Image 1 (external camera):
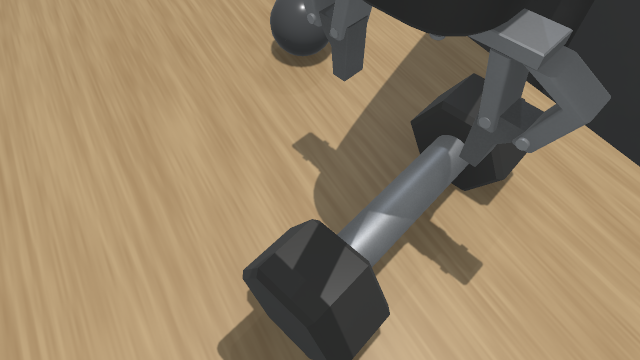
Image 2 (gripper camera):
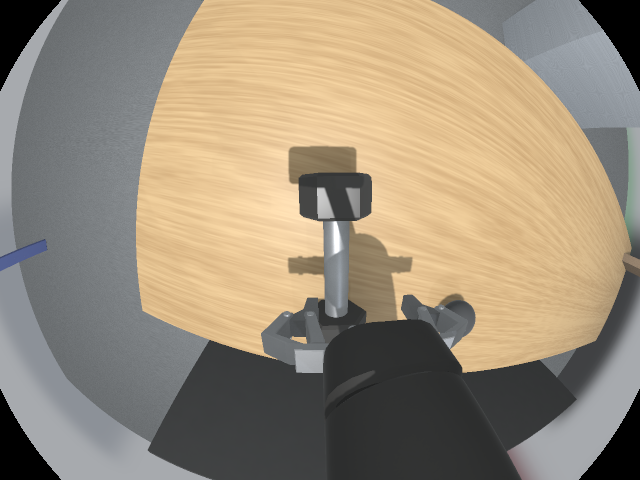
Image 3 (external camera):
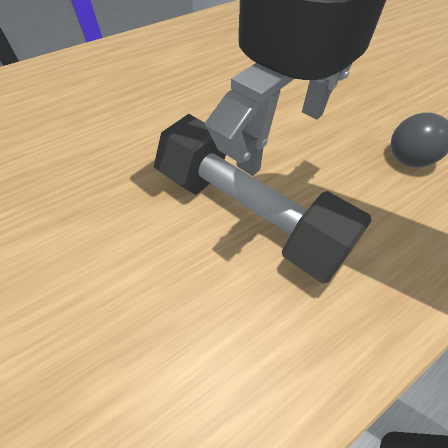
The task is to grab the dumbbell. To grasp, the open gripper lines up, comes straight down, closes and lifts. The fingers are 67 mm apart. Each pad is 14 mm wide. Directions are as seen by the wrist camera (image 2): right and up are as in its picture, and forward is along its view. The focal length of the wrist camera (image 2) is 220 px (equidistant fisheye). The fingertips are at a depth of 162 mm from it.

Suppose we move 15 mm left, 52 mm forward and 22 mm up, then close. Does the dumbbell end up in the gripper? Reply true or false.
true
